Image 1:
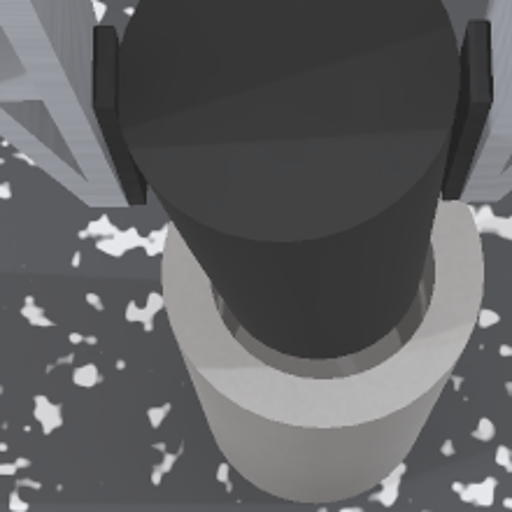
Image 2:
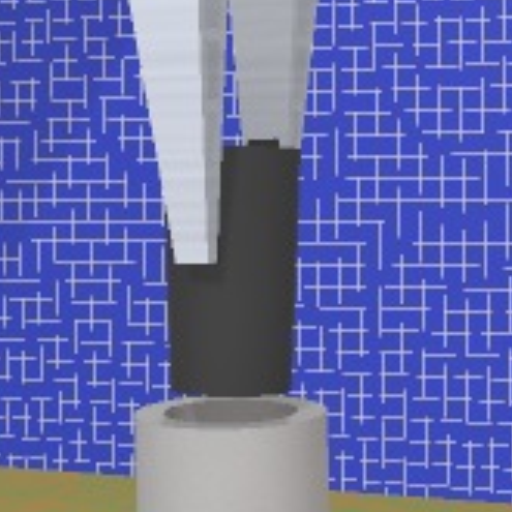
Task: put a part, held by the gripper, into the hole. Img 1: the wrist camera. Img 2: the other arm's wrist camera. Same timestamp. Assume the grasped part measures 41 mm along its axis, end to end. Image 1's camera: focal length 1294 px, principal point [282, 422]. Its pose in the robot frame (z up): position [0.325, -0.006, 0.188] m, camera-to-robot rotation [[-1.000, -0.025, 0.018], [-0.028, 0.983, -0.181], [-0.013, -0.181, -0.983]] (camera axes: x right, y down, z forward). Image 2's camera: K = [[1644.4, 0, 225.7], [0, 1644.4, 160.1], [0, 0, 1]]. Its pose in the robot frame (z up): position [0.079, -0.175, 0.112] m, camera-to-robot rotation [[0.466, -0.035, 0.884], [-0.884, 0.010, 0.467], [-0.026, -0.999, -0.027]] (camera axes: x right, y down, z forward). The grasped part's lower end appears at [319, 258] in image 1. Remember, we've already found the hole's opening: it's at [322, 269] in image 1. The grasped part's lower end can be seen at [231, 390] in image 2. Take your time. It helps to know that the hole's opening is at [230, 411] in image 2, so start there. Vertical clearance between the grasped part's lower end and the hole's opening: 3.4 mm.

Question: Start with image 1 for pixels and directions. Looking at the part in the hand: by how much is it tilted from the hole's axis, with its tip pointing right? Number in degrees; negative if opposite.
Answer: +4

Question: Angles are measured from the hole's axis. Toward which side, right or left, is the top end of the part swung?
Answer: left

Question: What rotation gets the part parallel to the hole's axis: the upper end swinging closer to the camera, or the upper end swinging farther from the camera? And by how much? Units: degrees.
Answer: 0°

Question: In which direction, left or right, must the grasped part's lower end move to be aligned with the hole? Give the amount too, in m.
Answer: 0.0003 m right

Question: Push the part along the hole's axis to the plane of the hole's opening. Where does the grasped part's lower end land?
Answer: [319, 269]

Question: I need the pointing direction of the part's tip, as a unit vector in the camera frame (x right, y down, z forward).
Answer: [0.08, 0.18, 0.98]

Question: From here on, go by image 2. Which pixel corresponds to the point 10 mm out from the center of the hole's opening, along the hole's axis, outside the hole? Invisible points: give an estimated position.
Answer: [229, 352]

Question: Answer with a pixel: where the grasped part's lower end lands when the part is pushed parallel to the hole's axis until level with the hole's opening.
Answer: [231, 410]

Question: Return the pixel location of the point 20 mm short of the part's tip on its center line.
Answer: [231, 272]

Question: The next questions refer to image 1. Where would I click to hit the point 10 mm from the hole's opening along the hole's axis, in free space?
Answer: [324, 237]

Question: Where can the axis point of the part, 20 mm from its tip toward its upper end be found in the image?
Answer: [306, 186]
